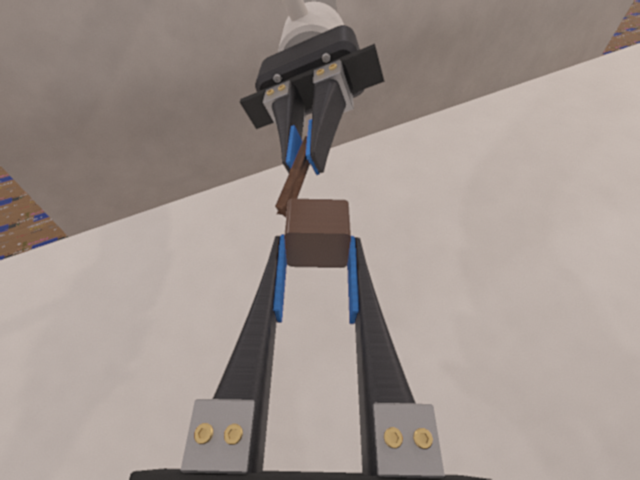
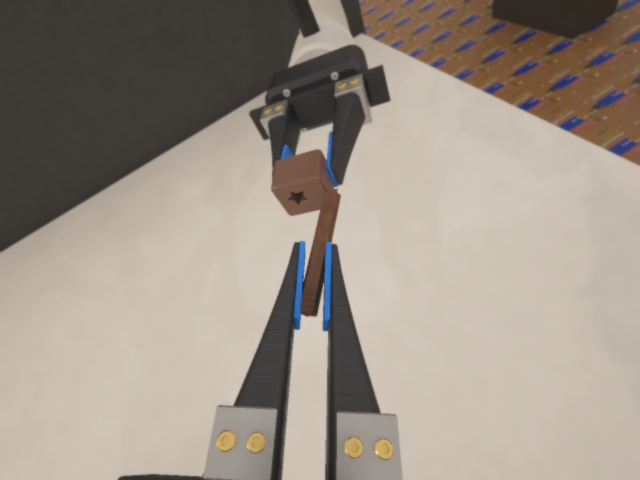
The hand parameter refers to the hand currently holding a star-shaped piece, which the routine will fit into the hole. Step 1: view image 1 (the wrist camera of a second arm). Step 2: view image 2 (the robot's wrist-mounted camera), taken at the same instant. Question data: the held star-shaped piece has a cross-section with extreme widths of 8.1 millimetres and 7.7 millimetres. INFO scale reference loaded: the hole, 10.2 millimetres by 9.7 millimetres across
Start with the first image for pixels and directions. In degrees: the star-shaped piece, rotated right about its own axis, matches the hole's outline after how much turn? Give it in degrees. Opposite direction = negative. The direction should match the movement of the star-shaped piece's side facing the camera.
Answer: 2

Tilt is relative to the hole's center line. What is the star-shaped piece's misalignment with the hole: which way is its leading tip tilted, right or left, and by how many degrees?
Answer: Left, 11 degrees

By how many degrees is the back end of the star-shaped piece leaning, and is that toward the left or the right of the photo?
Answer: 11°, toward the right.
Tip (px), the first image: (282, 212)
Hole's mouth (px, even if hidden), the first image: (323, 214)
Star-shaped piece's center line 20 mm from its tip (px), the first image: (293, 183)
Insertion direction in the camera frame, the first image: [-0.02, 0.76, -0.65]
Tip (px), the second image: (332, 191)
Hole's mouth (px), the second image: (297, 197)
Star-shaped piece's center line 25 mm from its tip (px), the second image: (322, 237)
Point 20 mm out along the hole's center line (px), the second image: (294, 231)
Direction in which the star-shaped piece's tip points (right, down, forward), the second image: [0.19, -0.85, 0.49]
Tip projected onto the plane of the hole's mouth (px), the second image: (332, 189)
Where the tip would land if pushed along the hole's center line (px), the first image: (282, 213)

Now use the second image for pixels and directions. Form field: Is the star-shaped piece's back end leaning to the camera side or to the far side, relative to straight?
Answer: The back end leans 6° to the far side.

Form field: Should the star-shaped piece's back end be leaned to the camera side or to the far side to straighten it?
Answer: The back end should be leaned 6° to the camera side.
